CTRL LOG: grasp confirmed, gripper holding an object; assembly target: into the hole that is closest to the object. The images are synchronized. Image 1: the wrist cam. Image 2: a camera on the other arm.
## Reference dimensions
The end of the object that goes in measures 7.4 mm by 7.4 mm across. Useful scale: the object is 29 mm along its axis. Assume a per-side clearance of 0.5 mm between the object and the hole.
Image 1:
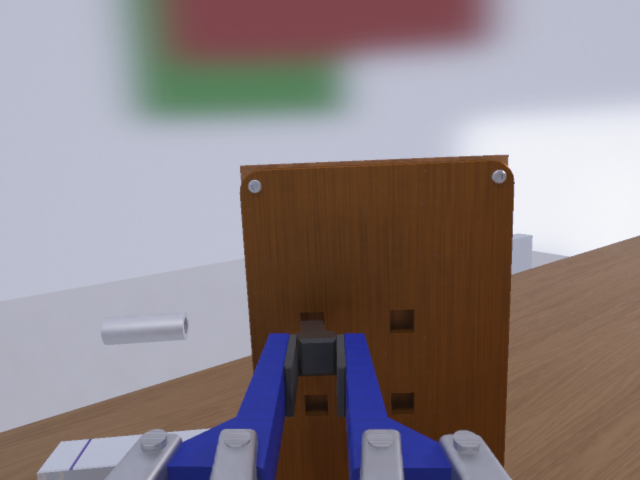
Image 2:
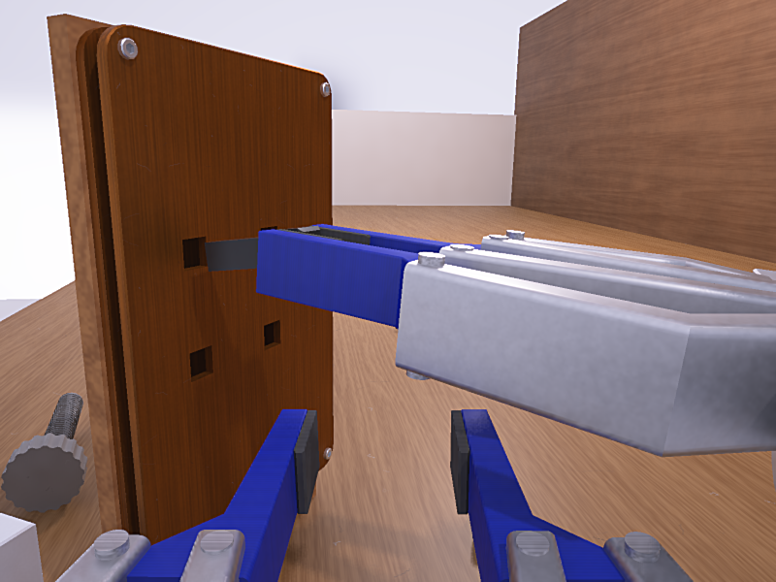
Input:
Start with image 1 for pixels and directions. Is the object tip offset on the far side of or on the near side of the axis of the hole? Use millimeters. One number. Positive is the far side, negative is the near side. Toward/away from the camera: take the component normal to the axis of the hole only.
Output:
-0.1
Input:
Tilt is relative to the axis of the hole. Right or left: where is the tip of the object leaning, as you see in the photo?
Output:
left
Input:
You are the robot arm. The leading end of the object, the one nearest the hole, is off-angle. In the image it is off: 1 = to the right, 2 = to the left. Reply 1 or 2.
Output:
2
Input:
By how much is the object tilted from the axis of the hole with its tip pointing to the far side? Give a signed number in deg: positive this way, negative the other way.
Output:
9
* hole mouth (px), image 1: [312, 323]
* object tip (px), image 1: [311, 331]
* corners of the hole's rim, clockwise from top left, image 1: [300, 312], [323, 312], [324, 334], [301, 335]
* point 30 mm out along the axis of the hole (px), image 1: [307, 362]
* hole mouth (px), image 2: [195, 253]
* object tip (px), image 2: [215, 255]
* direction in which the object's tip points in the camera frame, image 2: [-0.93, 0.04, 0.37]
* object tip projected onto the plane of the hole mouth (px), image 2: [195, 253]
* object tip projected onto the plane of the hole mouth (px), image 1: [312, 323]
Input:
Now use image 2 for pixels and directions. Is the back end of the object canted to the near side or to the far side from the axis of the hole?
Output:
far side
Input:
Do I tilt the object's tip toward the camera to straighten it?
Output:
No.
